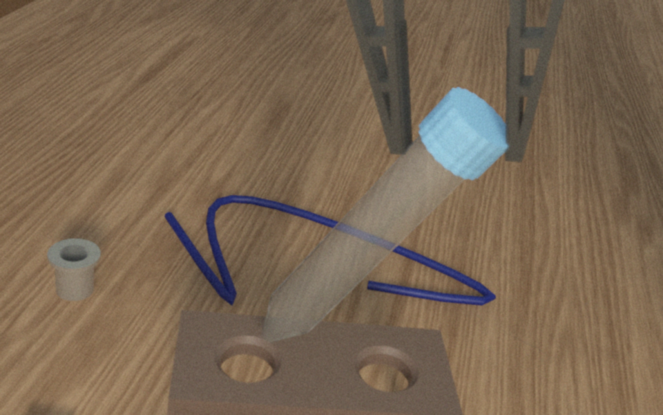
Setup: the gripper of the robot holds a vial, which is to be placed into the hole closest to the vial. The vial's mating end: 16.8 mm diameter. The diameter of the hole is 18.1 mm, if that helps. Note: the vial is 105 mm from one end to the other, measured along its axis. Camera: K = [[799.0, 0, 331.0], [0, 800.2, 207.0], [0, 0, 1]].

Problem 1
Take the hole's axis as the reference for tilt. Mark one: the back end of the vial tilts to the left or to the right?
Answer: right
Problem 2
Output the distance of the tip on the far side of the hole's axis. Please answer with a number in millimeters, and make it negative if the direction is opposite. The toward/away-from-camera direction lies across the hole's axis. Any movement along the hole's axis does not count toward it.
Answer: +3
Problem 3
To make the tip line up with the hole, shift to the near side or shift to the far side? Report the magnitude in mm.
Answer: Near side, 3 mm
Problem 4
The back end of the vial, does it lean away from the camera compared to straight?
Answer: No
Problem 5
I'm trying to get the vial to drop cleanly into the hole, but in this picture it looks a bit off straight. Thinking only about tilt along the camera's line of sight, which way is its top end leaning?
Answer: Toward the camera
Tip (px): [267, 336]
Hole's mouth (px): [248, 358]
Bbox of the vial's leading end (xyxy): [261, 331, 272, 342]
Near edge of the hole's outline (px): [245, 377]
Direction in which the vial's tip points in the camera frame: [-0.57, 0.62, 0.54]
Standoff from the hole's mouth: 7 mm
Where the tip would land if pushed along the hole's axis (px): [264, 353]
